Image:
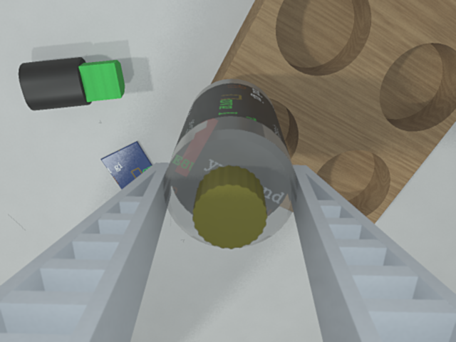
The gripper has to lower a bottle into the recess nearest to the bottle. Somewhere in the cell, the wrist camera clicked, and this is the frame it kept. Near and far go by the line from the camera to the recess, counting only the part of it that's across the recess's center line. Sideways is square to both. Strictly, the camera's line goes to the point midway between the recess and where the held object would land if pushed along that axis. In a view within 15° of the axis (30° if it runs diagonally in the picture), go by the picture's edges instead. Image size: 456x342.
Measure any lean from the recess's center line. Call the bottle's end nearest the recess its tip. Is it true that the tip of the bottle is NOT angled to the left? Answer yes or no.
yes
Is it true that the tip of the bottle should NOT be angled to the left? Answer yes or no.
no
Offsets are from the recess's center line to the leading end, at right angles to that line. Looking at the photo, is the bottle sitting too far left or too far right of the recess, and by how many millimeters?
Too far left, 7.3 mm
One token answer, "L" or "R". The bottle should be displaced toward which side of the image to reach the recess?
R
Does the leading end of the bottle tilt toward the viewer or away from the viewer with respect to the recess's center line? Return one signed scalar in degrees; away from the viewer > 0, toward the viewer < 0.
3
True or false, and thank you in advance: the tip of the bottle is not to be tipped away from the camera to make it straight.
True
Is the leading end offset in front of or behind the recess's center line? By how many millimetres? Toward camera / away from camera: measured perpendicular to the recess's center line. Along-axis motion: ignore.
In front, 16.3 mm
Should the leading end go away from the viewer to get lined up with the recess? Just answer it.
Yes
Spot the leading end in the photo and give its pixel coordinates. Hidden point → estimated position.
(232, 121)
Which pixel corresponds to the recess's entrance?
(255, 139)
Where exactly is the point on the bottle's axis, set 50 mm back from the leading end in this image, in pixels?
(231, 166)
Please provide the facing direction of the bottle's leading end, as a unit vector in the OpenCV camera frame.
[0.02, -0.41, 0.91]
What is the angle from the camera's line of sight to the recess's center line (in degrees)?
22 degrees
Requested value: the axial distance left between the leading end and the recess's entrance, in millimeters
9.8 mm
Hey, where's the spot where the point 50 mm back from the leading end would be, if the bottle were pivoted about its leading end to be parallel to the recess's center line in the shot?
(246, 167)
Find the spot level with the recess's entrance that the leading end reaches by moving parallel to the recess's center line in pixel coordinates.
(230, 115)
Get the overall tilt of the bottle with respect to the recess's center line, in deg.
6 degrees
